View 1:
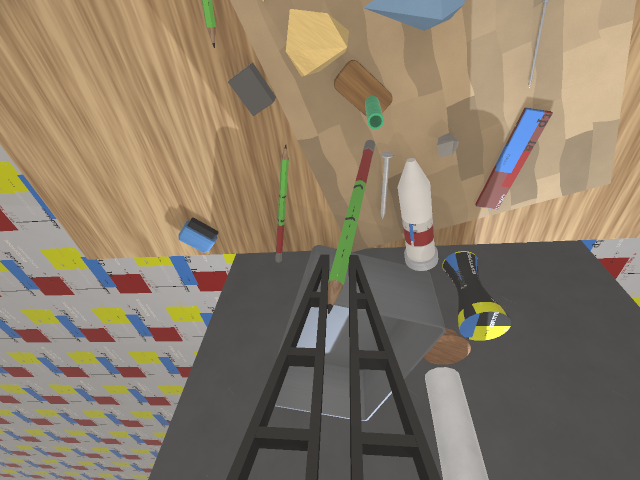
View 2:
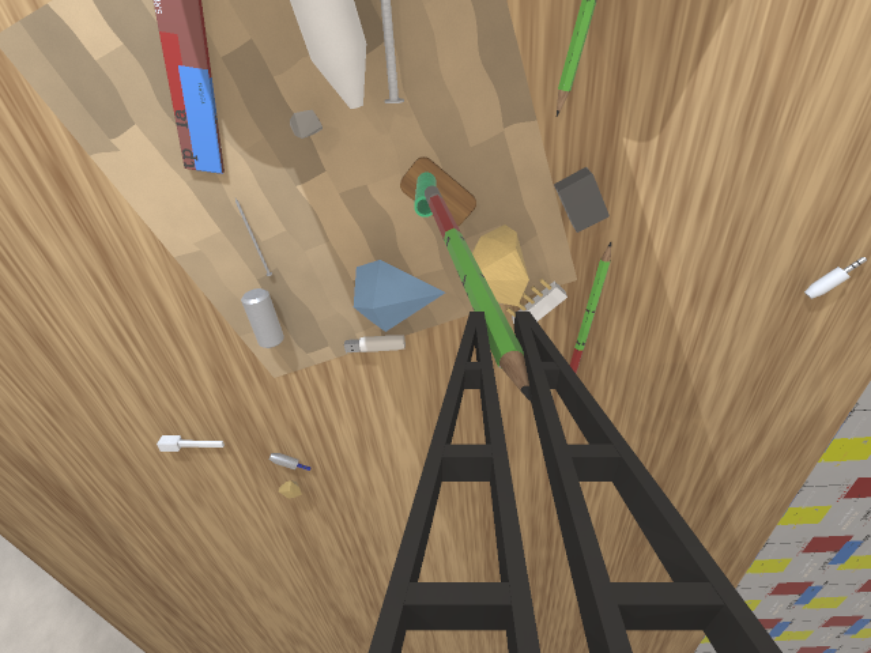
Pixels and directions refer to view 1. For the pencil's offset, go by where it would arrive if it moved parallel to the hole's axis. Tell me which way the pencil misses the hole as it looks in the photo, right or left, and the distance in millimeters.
Left, 6 millimeters

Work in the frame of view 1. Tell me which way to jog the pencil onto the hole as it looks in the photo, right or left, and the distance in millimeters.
Right, 6 millimeters

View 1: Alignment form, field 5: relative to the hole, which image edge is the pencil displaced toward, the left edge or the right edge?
Left edge

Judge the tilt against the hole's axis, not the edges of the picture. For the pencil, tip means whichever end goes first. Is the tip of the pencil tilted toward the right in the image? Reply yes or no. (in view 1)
yes

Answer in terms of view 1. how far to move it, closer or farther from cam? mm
closer, 11 mm

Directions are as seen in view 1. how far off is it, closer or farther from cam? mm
farther, 11 mm

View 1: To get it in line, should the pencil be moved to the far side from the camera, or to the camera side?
To the camera side, 11 mm.
